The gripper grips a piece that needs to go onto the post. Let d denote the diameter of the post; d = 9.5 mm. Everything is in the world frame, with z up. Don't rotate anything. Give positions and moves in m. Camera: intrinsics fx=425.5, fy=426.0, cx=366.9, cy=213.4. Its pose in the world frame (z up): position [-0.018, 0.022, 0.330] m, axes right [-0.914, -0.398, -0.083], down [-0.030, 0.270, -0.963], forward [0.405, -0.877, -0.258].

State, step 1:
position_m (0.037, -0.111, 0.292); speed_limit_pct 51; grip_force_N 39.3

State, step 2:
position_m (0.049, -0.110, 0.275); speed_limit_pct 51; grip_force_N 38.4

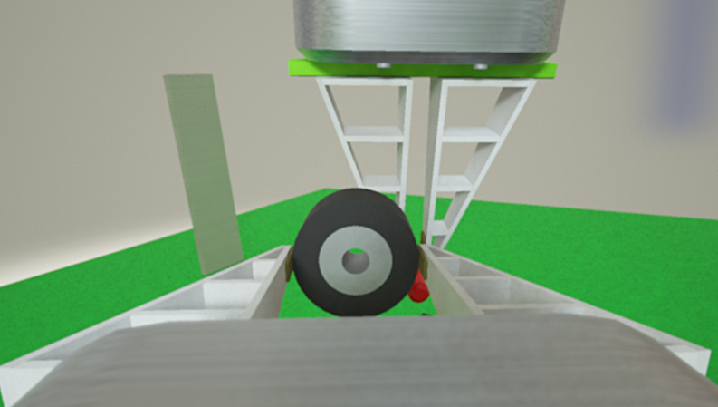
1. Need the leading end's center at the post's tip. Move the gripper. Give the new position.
(0.028, -0.122, 0.249)

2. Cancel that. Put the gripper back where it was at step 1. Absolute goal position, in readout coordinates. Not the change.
(0.037, -0.111, 0.292)
